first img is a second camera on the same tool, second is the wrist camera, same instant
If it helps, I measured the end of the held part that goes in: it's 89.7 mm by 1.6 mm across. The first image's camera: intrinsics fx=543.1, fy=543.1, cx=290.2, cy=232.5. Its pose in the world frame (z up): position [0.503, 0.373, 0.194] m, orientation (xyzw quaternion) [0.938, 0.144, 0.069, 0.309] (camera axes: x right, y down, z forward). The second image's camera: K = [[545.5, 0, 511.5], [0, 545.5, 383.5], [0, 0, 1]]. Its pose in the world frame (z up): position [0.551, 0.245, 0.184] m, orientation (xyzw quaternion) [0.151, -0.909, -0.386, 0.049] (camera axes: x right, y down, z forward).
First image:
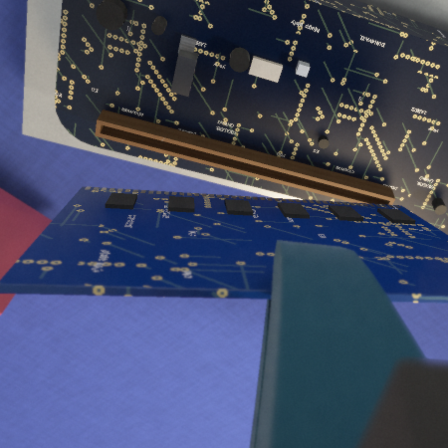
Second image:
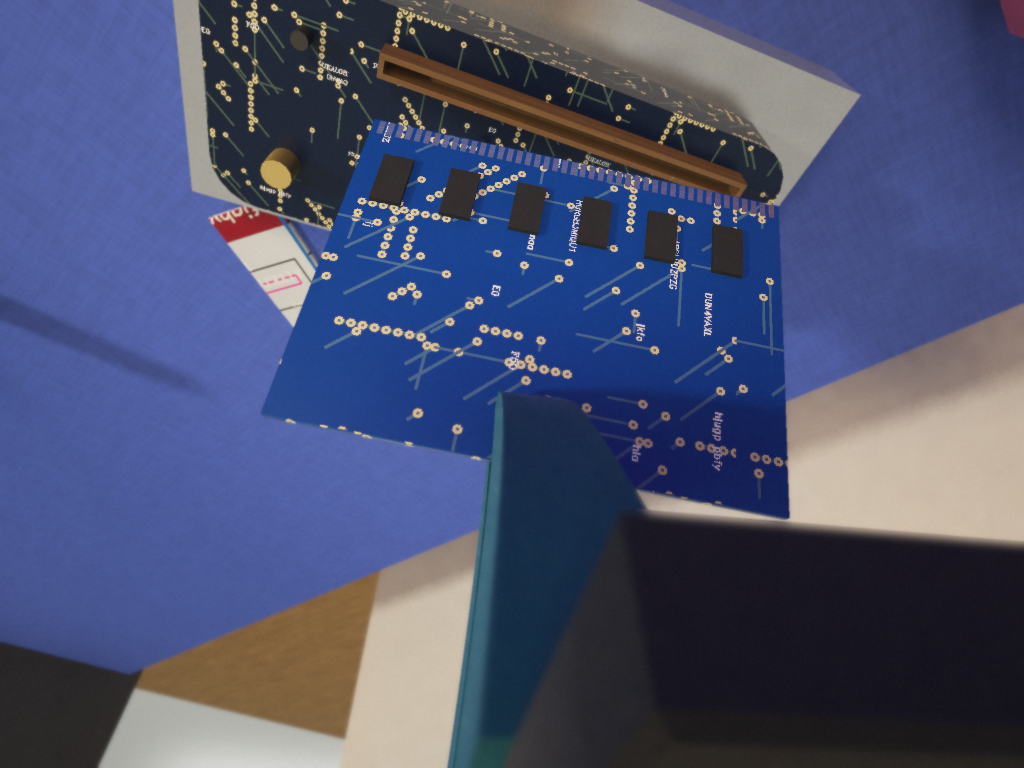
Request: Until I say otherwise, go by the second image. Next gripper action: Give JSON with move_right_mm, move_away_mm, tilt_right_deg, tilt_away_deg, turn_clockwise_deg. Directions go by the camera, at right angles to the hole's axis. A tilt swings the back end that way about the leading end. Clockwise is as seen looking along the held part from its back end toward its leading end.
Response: {"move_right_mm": -0.3, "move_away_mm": 0.0, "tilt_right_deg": 12, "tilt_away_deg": -18, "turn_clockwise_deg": 10}
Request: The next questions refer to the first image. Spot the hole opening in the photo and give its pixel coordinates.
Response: (253, 169)
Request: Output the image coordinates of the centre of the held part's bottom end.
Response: (251, 199)
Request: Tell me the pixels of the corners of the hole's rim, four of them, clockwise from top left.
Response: (104, 125), (387, 200), (383, 207), (103, 134)
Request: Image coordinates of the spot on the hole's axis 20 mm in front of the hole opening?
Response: (251, 205)
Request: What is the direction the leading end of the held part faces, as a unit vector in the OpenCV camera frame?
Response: [-0.18, -0.29, 0.94]
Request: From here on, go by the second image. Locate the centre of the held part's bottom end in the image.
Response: (578, 165)
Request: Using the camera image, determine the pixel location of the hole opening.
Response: (573, 134)
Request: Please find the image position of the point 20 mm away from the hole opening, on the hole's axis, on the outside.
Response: (577, 171)
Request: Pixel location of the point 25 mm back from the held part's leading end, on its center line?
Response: (562, 257)
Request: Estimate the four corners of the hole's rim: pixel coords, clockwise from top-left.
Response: (389, 61), (736, 187), (730, 196), (387, 75)
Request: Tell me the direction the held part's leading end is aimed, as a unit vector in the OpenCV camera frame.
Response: [0.17, -0.90, 0.41]
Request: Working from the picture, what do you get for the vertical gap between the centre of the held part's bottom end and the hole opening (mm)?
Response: 16.7
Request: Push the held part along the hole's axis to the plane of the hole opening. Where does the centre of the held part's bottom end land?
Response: (574, 134)
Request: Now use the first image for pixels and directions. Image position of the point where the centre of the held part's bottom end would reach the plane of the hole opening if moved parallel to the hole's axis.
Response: (252, 169)
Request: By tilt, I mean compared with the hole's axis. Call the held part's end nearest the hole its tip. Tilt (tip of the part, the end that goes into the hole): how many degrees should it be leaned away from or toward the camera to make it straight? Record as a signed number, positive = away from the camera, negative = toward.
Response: -20°
